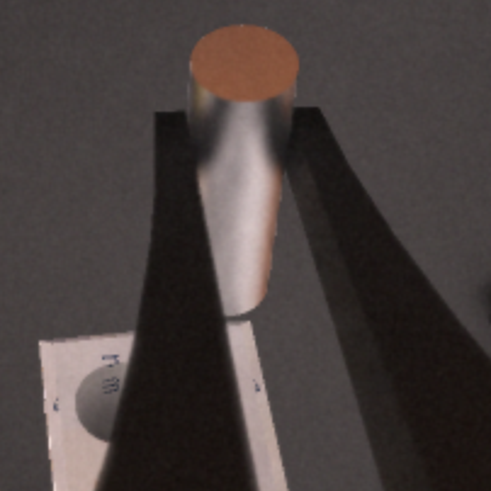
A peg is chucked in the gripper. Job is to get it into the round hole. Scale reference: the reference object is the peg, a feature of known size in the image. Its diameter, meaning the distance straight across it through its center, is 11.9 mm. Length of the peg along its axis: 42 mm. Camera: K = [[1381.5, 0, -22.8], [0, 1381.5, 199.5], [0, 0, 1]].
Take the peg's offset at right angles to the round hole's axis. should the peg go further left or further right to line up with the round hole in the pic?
further left

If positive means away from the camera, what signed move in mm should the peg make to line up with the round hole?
-19.4 mm

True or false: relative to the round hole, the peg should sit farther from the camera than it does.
False

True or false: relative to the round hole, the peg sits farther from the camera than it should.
True
